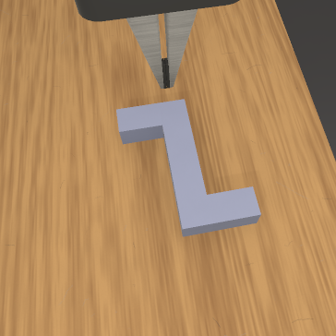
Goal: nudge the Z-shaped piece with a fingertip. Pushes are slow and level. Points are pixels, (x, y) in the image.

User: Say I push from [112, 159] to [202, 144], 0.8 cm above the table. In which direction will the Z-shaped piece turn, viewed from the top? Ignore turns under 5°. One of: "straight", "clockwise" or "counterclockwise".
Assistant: clockwise
